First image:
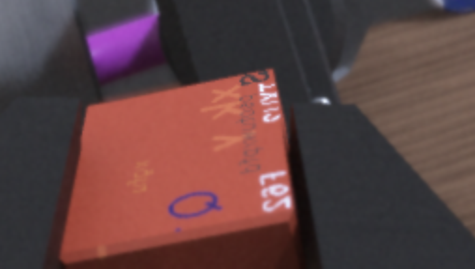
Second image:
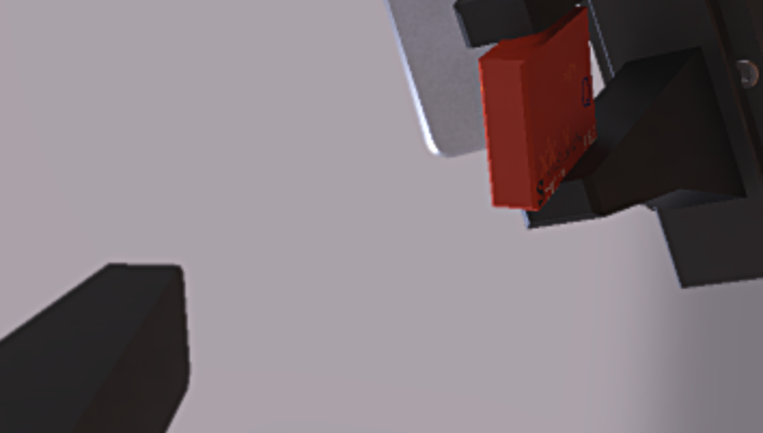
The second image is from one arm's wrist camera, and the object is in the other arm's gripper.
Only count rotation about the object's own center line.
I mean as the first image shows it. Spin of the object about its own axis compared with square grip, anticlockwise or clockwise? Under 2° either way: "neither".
Anticlockwise
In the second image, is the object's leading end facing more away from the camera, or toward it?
Toward
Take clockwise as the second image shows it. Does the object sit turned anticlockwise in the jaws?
No
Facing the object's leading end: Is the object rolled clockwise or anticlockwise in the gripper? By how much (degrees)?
Clockwise, 14°
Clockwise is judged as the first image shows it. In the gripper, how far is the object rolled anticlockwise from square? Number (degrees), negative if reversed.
14
